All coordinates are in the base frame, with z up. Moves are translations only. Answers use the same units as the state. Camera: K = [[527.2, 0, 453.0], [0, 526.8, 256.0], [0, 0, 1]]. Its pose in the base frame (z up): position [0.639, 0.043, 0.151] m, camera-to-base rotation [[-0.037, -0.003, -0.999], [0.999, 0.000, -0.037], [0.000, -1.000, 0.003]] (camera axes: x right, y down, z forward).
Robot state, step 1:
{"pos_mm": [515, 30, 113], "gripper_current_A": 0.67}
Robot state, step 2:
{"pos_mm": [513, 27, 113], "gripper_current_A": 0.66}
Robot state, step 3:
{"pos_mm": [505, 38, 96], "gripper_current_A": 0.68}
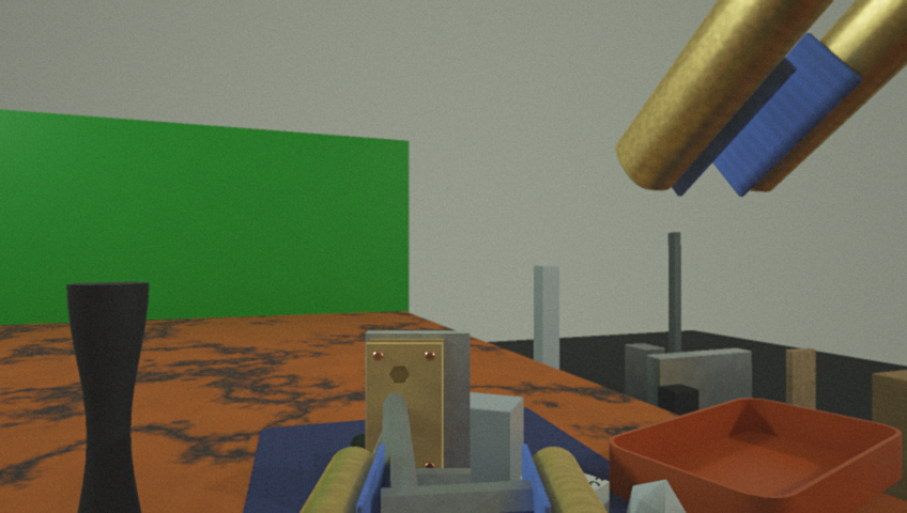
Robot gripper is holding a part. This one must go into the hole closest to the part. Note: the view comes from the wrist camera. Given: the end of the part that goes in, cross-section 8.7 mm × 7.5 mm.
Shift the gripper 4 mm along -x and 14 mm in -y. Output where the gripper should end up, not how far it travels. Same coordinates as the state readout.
[501, 24, 96]
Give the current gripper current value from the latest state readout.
0.68 A
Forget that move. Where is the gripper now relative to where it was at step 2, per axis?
[-8, 11, -17]
